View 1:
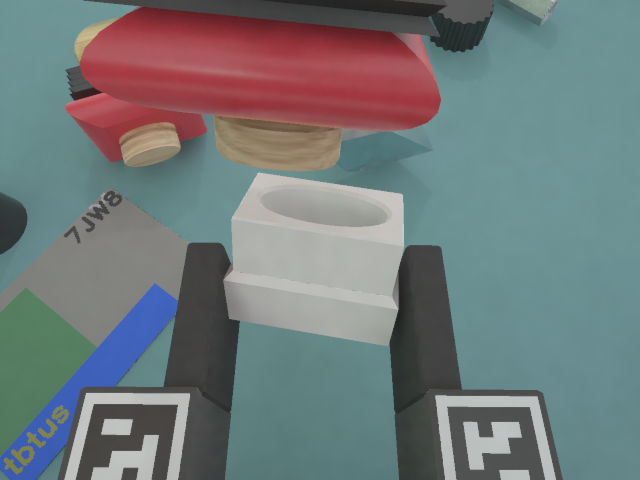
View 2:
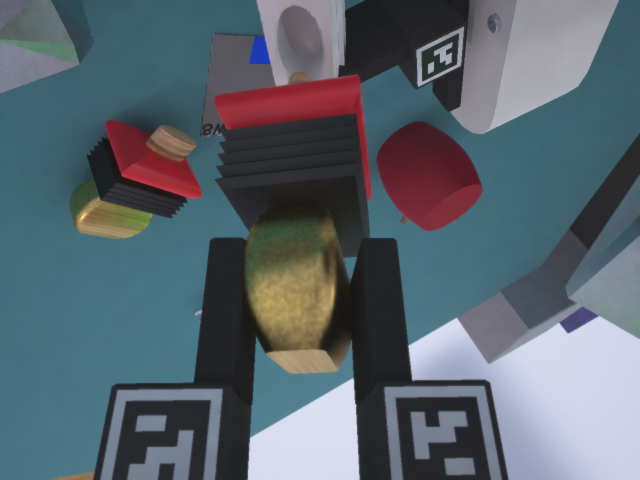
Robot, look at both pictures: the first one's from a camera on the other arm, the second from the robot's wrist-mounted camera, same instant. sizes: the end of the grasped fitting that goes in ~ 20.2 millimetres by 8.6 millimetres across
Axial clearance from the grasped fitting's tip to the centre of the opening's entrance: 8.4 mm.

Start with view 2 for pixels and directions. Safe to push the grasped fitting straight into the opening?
Not yet. Swing the grasped fitting's back end 5 deg left, pivoting on its tip. Roll it 5 deg clockwise, as seen from its back end. Move the grasped fitting 3 mm left and 8 mm toward the camera. Then guide it straight in.
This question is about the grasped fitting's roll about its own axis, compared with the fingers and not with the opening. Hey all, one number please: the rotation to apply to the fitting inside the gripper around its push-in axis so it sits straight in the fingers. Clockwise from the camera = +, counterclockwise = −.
11°
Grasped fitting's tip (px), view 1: (277, 156)
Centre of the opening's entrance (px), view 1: (323, 204)
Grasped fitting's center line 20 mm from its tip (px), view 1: (279, 26)
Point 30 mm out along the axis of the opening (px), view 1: (344, 16)
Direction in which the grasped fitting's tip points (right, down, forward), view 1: [-0.07, 0.75, 0.66]
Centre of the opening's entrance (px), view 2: (300, 50)
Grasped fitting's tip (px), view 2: (305, 100)
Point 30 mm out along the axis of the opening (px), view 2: (287, 145)
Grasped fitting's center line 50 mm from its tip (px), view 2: (305, 281)
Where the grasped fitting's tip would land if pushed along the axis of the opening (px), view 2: (308, 77)
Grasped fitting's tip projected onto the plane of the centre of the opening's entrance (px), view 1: (276, 200)
